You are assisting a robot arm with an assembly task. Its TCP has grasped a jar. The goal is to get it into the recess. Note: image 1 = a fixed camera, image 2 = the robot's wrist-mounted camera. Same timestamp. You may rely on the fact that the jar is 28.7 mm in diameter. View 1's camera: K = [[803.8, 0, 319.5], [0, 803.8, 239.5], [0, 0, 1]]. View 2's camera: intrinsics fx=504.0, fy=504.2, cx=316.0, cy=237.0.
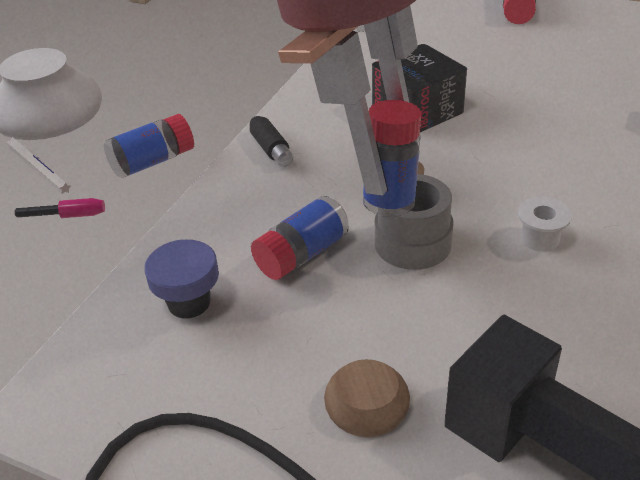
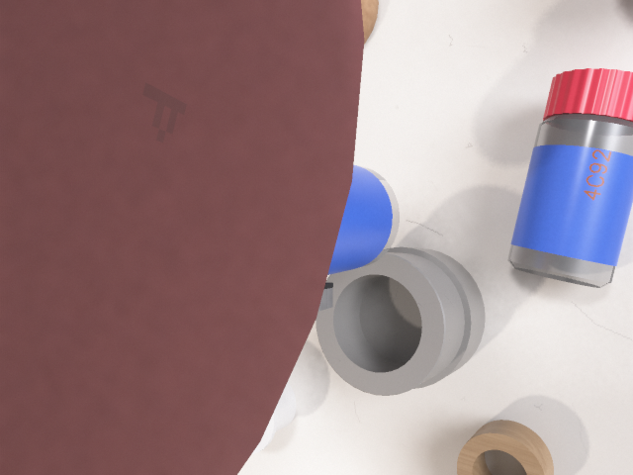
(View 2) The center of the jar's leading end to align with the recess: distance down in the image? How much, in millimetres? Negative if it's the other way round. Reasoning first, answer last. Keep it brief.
Leading end at x=355, y=216, recess at x=375, y=323
Gap along the axis ≈ 14.8 mm
Pushed straight in, it lands at x=377, y=220
Its miss has a component of 102.6 px up in the image
Scale that way ≈ 3.26 px/mm
Offset = 102.6 / 3.26 = 31.5 mm
Answer: 31.5
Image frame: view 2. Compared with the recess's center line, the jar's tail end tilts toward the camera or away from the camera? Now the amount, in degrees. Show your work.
Leading end at x=355, y=216
10 mm back along its center line: x=337, y=217
If it were straight, that would be at x=337, y=213
The difference has a component of 0.2 px away from the camera
At about 3.28 px/mm, that's 0.2 / 3.28 = 0.1 mm
Its tail end leans asin(0.1 / 10) = 1° that way, so its leading end points toward the camera
Answer: 1° away
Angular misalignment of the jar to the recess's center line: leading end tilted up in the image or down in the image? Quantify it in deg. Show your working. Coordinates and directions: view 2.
Leading end at x=355, y=216
10 mm back along its center line: x=337, y=217
If it were straight, that would be at x=337, y=213
The difference has a component of 3.5 px down in the image
At about 3.72 px/mm, that's 3.5 / 3.72 = 0.9 mm
Its tail end leans asin(0.9 / 10) = 5° that way, so its leading end points up in the image
Answer: 5° up
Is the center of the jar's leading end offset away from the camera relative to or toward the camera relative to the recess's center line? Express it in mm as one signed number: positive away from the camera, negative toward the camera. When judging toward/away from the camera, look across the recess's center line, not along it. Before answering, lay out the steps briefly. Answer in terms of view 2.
View 2: leading end at x=355, y=216, recess at x=375, y=323
View 1: leading end at x=388, y=204, recess at x=414, y=195
Let g be the gap along the axis, d the offset away from view 2's camera, and s the offset downward in view 2
s ≈ -31.5 mm
In view 2 it looks -1.8 mm out along the axis: 0.44 g + 0.88 d + 0.2 s = -1.8
In view 1 it looks -5.6 mm out along the axis: 0.79 g - 0.24 d + 0.57 s = -5.6
Solving: g = 14.9 mm, d = -2.3 mm
Answer: -2.3
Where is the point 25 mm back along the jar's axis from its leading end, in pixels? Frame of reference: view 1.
x=391, y=166
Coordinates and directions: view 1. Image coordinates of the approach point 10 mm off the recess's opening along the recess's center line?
x=415, y=182
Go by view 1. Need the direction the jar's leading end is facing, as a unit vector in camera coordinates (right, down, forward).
[-0.01, 0.80, 0.60]
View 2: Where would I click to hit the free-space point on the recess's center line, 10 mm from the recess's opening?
x=360, y=326
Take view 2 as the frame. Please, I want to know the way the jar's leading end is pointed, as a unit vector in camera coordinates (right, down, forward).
[0.53, -0.05, 0.85]
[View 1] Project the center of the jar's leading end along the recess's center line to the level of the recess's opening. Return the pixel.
x=388, y=225
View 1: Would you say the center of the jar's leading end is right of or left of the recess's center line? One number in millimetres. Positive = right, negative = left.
-15.0
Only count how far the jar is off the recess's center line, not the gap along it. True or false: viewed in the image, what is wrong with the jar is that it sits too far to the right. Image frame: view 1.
False
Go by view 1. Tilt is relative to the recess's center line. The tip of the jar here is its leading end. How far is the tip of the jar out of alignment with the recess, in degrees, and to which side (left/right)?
3 degrees, left
